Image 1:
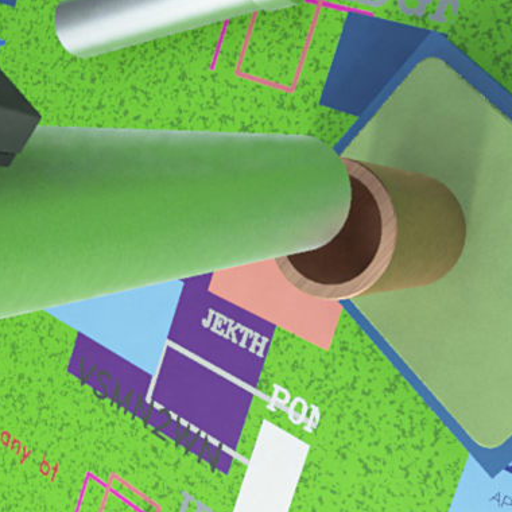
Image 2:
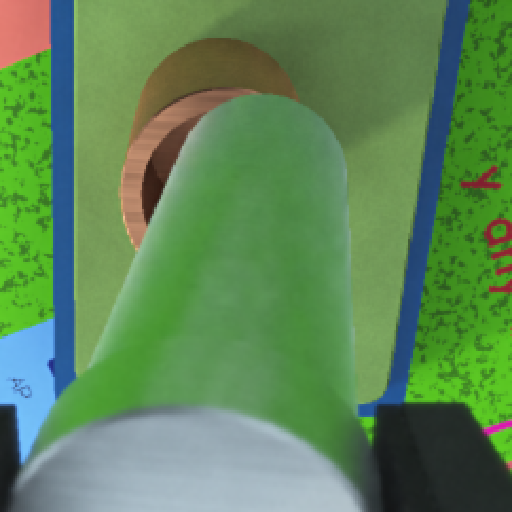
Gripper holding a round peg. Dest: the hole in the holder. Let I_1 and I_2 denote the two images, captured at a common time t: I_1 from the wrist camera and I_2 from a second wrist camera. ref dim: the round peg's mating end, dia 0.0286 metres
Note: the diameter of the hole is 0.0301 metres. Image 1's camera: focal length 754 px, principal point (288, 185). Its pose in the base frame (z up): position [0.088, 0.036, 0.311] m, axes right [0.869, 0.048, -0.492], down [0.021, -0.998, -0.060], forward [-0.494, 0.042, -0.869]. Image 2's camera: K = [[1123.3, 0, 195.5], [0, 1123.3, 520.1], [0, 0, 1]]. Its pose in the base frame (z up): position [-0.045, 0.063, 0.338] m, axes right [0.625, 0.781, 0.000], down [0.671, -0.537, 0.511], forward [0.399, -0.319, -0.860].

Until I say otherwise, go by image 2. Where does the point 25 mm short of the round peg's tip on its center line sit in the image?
(252, 227)
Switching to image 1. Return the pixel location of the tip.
(303, 192)
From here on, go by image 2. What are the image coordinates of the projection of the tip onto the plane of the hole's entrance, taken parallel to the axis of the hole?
(257, 162)
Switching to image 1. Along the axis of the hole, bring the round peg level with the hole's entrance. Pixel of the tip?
(326, 195)
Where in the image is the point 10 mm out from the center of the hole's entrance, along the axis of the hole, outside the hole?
(311, 227)
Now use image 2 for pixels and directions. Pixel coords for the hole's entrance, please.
(224, 197)
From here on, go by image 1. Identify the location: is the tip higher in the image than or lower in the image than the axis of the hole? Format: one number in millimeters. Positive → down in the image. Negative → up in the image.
-8.5
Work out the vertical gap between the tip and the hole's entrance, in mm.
12.8
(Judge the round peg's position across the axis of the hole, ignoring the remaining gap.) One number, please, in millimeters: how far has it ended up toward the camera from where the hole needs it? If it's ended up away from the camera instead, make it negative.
-1.4 mm
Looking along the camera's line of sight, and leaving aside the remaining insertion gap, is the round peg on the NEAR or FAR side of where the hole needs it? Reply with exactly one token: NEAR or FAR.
FAR
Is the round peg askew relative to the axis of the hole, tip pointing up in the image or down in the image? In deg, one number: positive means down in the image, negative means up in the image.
-5.8
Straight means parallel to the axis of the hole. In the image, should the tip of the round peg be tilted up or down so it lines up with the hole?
down
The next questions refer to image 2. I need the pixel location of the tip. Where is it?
(261, 180)
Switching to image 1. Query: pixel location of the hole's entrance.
(329, 227)
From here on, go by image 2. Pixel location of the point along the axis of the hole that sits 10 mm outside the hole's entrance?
(225, 212)
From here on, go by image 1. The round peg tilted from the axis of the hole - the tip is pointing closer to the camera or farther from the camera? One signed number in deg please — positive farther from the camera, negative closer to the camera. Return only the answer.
-1.9
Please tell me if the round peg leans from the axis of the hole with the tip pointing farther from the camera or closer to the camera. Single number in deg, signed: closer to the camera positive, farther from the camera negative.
1.9
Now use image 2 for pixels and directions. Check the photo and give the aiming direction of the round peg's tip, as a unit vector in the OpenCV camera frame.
[0.10, -0.54, 0.84]
